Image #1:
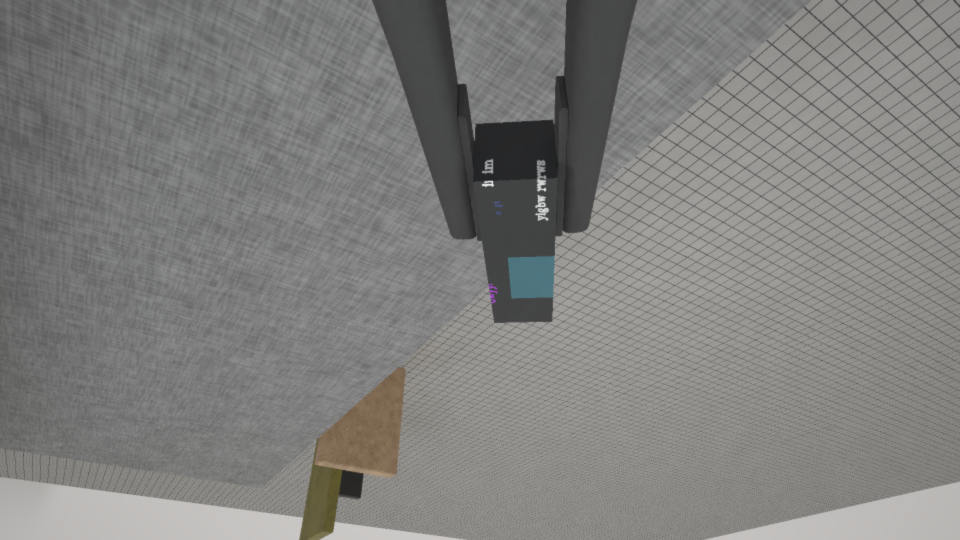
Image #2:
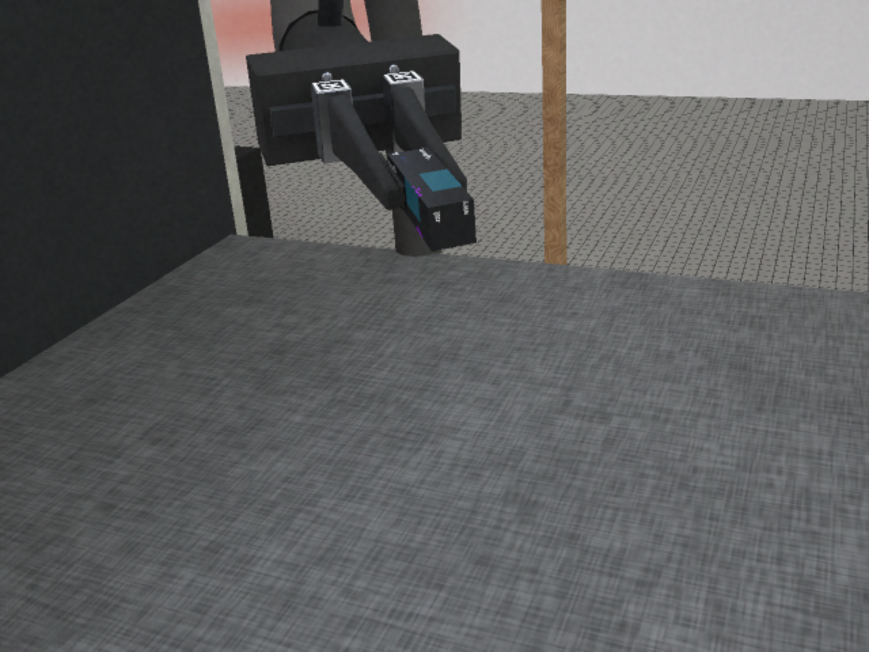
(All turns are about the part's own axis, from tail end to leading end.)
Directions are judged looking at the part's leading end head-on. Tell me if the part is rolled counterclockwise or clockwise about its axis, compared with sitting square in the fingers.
counterclockwise

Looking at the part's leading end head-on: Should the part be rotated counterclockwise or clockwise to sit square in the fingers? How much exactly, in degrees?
2° clockwise

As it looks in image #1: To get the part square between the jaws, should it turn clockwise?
no

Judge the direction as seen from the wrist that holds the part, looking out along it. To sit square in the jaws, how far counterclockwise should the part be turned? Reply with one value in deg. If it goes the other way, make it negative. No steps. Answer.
2
